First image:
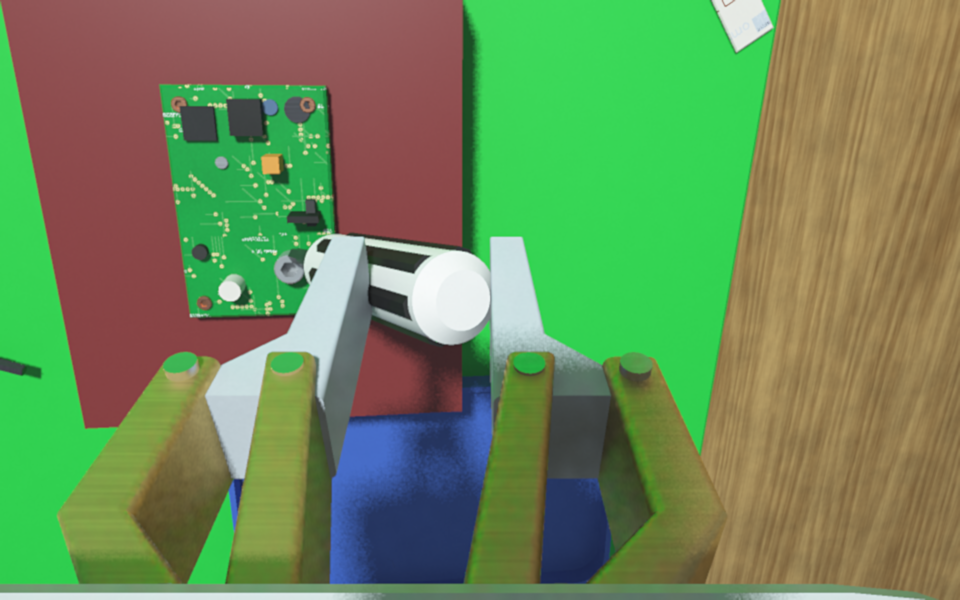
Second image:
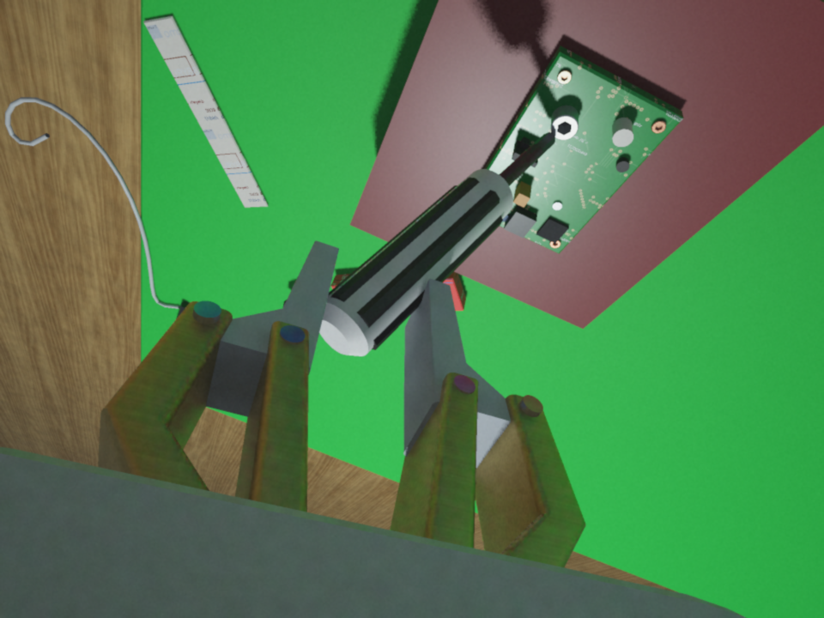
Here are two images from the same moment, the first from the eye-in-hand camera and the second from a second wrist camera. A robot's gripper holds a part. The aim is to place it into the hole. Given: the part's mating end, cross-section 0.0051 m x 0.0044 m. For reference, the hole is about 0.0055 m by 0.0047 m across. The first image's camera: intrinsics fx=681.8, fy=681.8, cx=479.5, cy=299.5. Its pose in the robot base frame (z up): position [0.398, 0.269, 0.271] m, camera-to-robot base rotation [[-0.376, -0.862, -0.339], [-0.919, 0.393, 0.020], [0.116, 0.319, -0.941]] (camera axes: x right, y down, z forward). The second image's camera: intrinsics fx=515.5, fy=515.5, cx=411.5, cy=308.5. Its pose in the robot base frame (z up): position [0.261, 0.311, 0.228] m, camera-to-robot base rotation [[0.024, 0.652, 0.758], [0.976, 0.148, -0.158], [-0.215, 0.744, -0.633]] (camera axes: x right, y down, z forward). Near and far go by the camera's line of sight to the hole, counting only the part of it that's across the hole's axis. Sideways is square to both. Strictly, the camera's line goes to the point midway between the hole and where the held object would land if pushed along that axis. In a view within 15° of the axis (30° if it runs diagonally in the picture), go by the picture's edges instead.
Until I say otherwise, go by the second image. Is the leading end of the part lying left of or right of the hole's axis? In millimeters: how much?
5 mm left

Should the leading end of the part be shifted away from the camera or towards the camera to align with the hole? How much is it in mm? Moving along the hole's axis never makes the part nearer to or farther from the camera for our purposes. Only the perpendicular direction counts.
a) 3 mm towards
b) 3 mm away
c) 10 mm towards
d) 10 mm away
a

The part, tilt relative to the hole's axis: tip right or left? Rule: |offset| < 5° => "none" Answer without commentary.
Right

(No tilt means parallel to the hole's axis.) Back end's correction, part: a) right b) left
a
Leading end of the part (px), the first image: (295, 255)
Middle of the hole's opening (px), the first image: (289, 269)
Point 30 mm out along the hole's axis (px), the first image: (273, 300)
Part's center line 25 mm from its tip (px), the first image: (319, 261)
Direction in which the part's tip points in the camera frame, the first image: [-0.50, -0.13, 0.86]
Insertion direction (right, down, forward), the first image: [-0.12, -0.32, 0.94]
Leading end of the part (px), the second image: (549, 138)
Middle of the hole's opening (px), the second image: (564, 128)
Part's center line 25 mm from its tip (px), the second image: (513, 171)
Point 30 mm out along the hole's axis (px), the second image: (561, 179)
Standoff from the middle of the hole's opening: 1 mm
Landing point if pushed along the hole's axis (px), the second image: (550, 136)
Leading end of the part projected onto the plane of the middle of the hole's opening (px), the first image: (296, 254)

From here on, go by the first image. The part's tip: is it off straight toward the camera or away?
Away, by 20°.

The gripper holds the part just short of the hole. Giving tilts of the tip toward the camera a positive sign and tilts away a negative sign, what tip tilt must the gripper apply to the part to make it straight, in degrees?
+20°

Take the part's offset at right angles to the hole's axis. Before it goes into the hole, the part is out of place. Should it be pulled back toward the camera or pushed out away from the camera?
Pushed out
